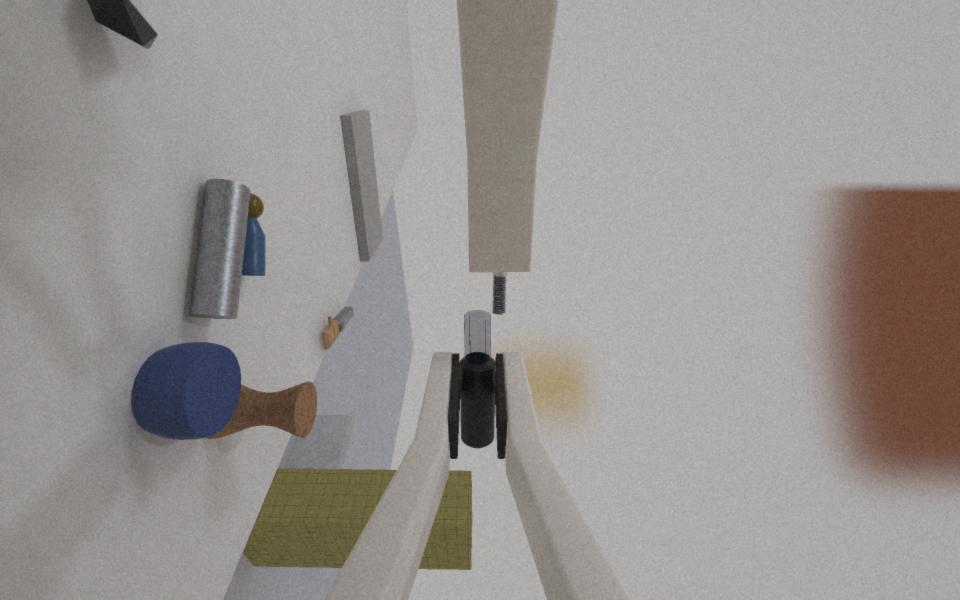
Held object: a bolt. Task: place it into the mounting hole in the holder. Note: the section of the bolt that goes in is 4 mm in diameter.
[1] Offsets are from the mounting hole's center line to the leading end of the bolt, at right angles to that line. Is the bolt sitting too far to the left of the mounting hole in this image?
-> No
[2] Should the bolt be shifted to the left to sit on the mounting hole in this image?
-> Yes
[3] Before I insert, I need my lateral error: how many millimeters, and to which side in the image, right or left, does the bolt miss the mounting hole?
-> 6.1 mm, right
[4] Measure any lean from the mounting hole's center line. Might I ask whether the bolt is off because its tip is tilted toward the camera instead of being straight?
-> Yes
